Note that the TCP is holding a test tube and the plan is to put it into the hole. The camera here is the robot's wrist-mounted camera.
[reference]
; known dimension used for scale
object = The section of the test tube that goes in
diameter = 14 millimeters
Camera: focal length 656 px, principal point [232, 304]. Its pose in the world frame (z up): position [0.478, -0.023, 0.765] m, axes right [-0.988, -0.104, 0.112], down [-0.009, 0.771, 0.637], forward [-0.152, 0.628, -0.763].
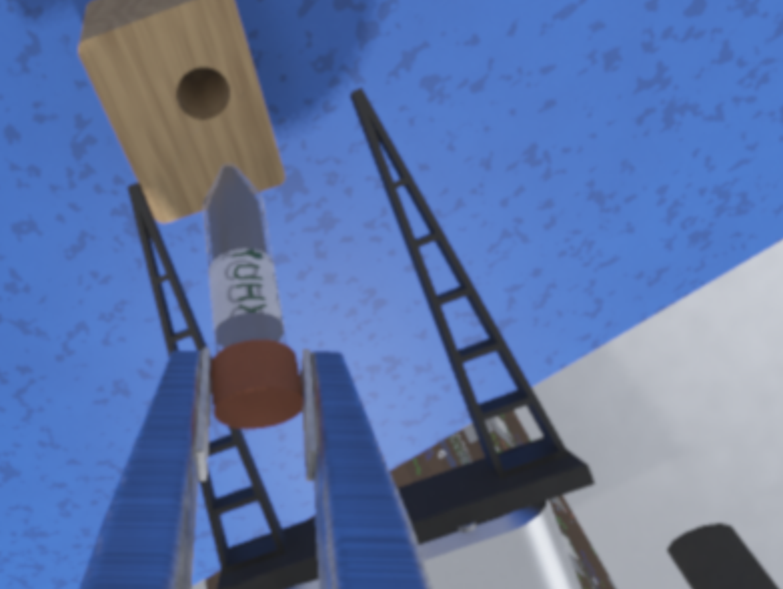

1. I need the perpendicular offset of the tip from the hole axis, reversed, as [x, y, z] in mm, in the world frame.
[4.2, -6.1, 0.0]

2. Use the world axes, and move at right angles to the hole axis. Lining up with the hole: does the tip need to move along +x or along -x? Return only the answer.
+x

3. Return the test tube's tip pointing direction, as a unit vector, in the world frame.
[0.01, -0.25, -0.97]

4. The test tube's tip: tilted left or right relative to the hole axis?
Right

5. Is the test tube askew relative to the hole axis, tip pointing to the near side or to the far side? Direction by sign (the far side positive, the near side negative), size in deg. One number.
-14

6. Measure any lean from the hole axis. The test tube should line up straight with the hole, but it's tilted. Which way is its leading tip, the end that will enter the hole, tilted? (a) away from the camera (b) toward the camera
b

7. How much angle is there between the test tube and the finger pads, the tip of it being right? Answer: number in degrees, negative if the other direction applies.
-7

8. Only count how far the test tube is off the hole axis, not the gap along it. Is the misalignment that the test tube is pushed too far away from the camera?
Yes

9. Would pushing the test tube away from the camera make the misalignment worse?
Yes

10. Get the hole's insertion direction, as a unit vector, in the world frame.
[0.00, 0.00, -1.00]

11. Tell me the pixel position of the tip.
[228, 168]

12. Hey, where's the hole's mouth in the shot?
[203, 94]

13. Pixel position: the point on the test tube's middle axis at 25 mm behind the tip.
[238, 247]

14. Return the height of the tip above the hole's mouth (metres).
0.030

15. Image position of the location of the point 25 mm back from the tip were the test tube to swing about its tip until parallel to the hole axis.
[241, 225]

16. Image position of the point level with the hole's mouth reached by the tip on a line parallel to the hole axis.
[216, 116]

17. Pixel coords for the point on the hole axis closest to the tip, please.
[213, 143]
